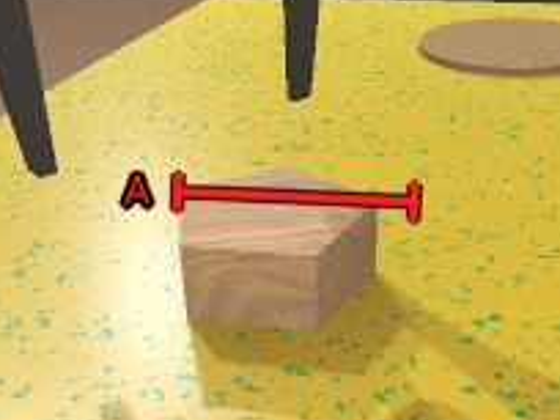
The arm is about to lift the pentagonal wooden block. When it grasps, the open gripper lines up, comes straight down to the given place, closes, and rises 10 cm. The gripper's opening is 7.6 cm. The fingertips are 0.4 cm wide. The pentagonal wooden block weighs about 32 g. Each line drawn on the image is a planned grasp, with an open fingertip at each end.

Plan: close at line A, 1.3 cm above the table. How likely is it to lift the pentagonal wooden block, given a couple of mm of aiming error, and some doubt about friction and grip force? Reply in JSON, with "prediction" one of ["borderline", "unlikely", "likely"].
{"prediction": "unlikely"}
